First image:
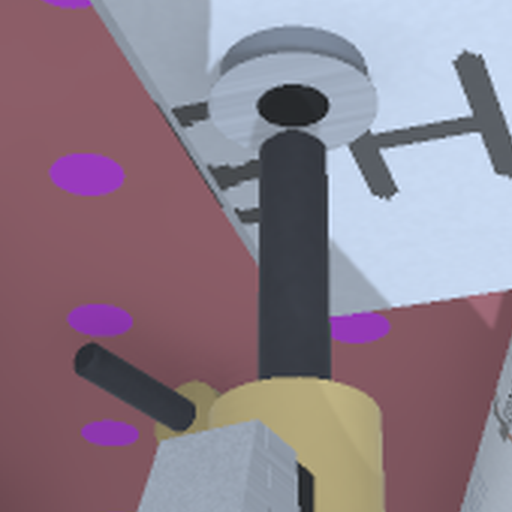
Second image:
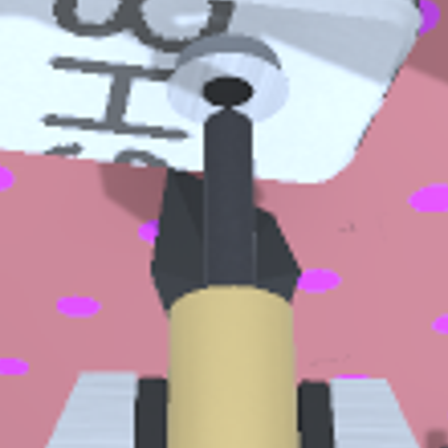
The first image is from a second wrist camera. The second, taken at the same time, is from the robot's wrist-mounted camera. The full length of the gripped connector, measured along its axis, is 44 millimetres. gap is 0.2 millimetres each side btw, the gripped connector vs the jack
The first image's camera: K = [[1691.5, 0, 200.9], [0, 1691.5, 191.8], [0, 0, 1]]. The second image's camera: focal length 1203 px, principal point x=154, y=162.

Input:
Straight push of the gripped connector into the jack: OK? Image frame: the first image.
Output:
Yes. It's lined up and straight, so guide it straight in.
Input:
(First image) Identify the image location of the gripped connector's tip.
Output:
x=293, y=143
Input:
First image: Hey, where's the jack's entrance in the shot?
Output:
x=293, y=105
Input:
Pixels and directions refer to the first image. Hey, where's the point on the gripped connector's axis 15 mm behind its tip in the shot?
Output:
x=294, y=367
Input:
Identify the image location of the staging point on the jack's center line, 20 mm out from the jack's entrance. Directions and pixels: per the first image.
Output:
x=294, y=404
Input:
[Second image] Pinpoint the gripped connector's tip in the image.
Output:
x=228, y=118
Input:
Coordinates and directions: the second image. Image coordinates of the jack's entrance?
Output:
x=227, y=91
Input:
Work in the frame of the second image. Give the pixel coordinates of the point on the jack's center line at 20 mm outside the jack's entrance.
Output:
x=229, y=305
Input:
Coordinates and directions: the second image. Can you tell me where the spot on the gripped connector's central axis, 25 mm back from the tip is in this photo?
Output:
x=232, y=404
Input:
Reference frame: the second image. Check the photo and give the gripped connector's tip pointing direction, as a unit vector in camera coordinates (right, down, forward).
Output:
[0.02, -0.83, 0.56]
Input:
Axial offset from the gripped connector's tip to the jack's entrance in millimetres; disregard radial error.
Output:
2.8 mm
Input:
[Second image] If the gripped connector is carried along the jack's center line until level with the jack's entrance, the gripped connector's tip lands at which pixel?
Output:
x=227, y=91
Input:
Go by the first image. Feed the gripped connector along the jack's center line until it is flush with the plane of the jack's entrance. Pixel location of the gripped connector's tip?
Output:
x=292, y=105
